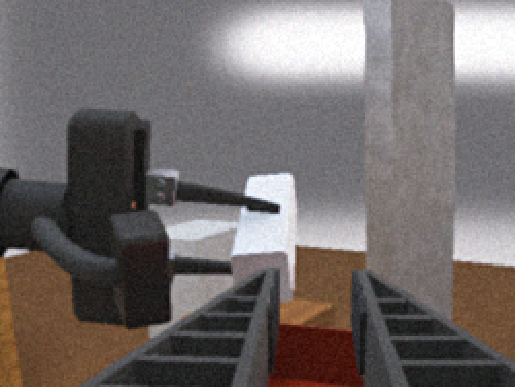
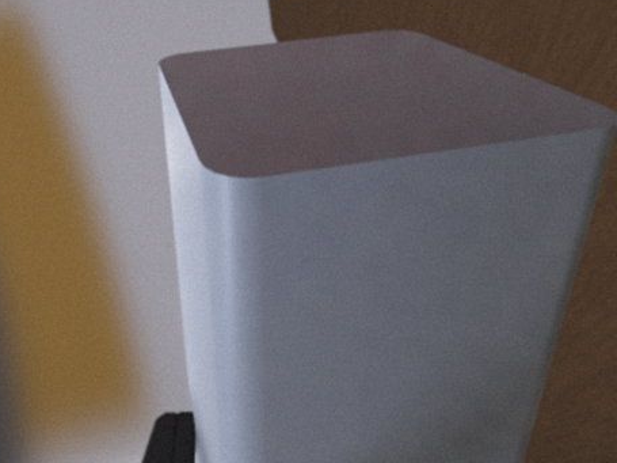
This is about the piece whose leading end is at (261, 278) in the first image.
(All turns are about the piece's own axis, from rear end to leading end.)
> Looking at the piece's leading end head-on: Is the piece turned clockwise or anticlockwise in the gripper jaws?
anticlockwise
